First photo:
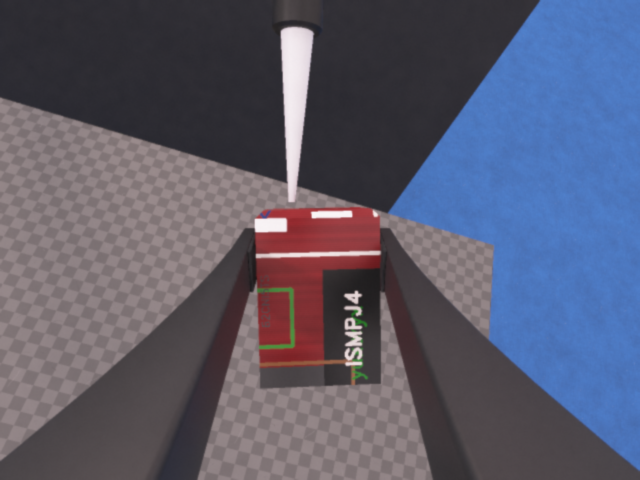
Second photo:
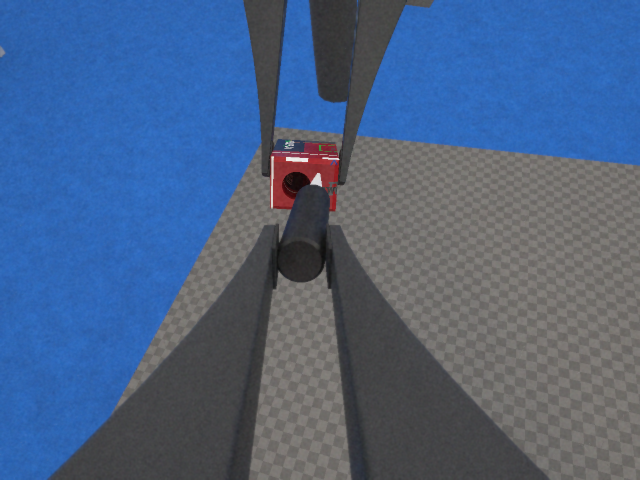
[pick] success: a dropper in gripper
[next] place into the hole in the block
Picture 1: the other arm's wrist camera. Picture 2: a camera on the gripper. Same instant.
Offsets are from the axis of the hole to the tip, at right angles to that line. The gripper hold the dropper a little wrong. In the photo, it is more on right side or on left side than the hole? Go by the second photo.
Right side

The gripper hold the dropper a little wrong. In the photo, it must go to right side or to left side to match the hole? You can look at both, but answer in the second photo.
Left side

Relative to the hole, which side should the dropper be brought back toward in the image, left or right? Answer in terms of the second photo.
Left

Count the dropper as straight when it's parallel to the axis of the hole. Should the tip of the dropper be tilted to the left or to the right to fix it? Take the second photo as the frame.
The tip should be tilted to the left.

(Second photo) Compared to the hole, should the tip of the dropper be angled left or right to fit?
Left.

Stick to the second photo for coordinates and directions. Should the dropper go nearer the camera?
No

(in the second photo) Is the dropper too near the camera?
Yes

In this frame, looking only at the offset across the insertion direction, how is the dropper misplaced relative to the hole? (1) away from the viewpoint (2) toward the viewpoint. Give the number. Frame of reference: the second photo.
2
